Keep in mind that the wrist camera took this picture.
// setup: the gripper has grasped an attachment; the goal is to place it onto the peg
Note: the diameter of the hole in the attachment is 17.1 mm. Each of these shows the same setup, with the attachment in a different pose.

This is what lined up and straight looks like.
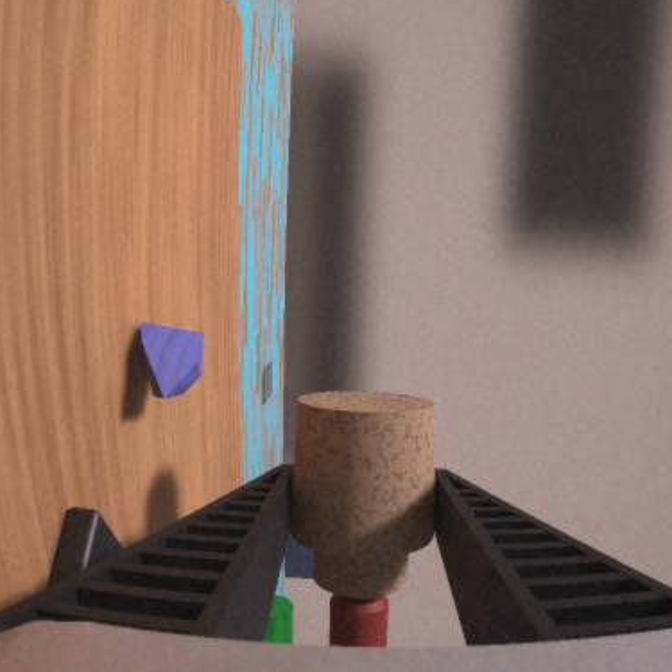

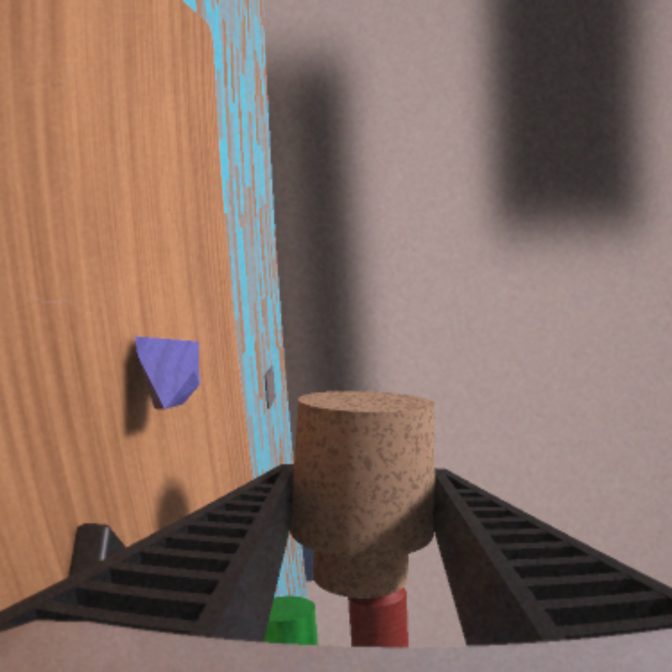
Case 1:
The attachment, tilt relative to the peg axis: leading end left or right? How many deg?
5 deg left
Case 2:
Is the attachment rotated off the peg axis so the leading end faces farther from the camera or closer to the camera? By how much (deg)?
0 deg
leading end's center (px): [360, 578]
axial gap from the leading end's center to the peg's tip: 4 mm

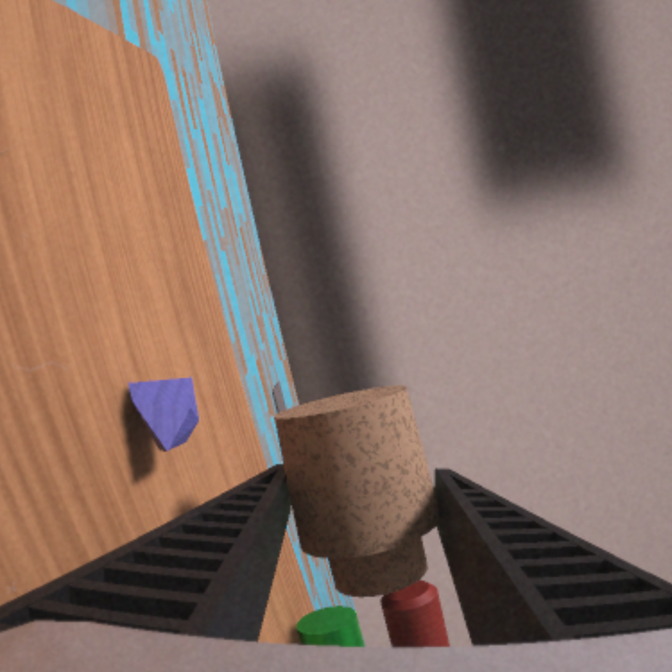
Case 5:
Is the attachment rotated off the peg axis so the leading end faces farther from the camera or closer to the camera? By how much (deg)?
2 deg closer
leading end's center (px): [381, 576]
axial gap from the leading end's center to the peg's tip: 7 mm

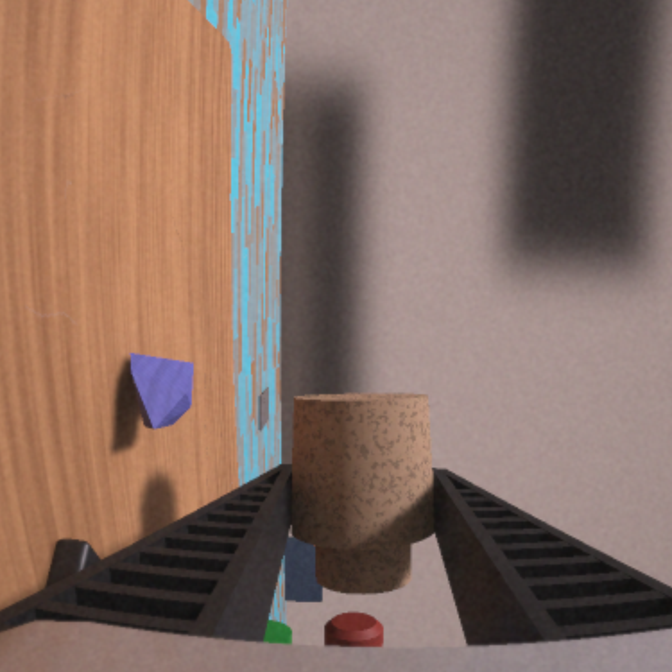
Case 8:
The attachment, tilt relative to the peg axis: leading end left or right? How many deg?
2 deg right
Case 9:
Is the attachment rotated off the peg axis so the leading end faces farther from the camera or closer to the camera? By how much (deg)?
3 deg closer
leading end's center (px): [363, 578]
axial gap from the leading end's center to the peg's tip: 13 mm

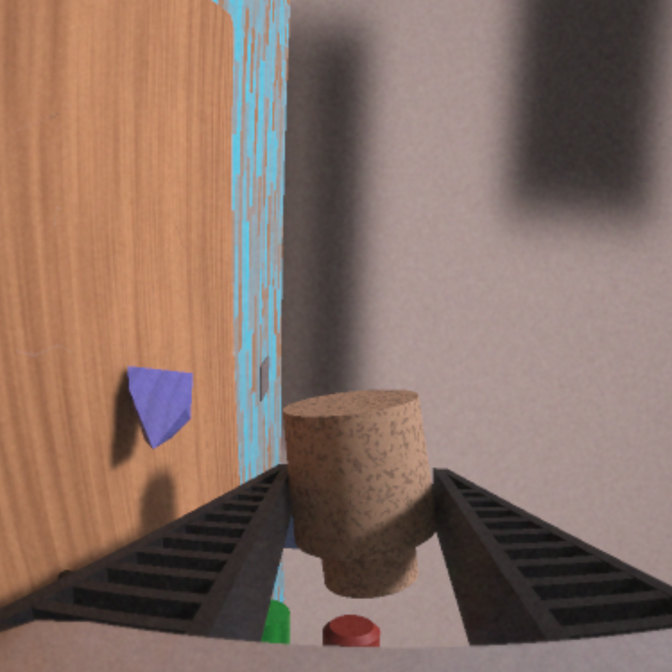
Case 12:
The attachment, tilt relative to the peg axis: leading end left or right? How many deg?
8 deg right
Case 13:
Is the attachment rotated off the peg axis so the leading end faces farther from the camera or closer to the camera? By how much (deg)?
2 deg closer
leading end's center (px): [371, 577]
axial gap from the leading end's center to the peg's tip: 15 mm

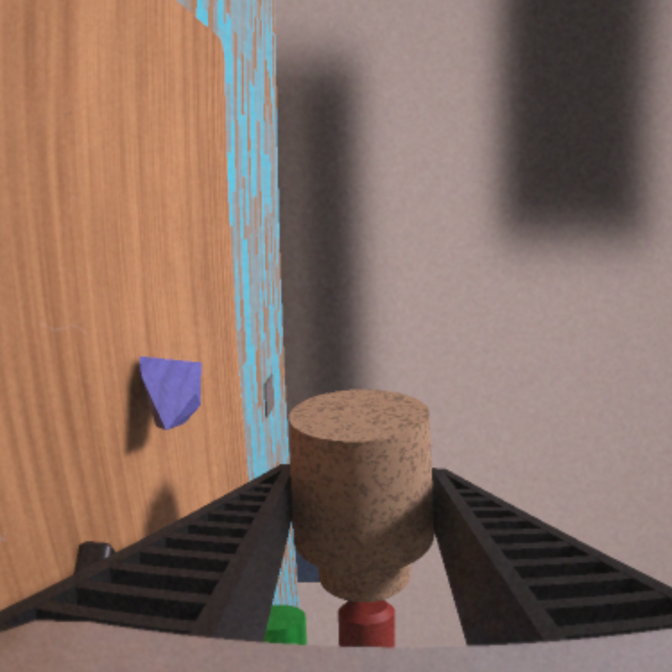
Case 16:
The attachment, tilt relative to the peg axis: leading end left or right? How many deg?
1 deg right
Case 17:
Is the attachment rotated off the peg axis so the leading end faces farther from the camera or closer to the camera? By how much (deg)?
12 deg farther
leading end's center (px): [364, 575]
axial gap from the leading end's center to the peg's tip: 10 mm

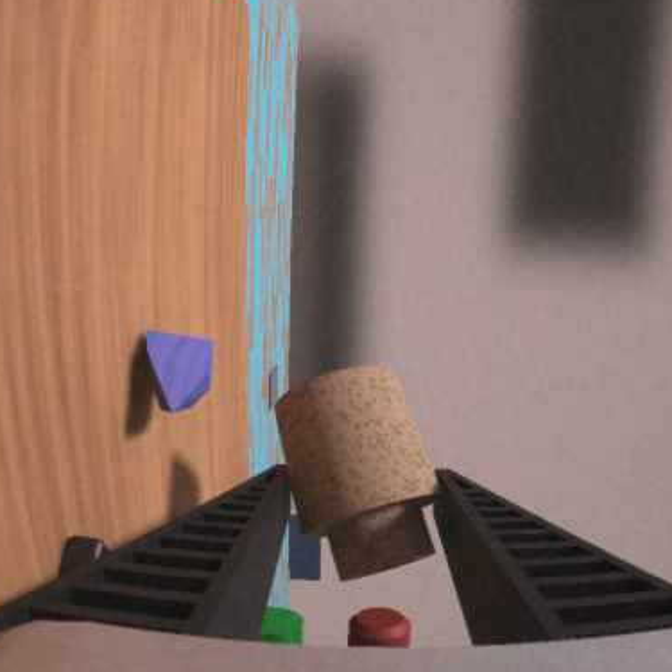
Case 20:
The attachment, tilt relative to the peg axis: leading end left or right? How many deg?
19 deg right
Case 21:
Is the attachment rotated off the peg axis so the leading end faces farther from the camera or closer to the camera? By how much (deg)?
26 deg closer
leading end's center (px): [388, 568]
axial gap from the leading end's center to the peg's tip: 14 mm

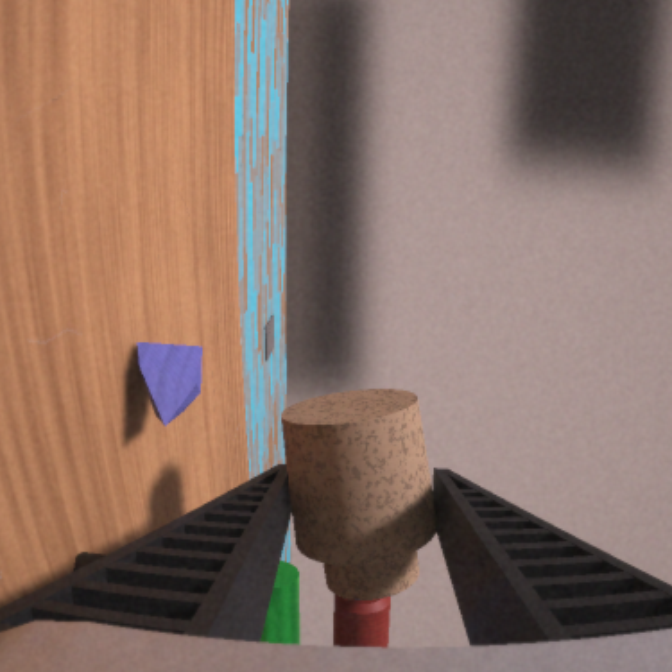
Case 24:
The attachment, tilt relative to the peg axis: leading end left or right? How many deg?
9 deg right
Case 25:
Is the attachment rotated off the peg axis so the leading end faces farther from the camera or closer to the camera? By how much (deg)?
3 deg closer
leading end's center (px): [372, 577]
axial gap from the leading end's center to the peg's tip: 8 mm
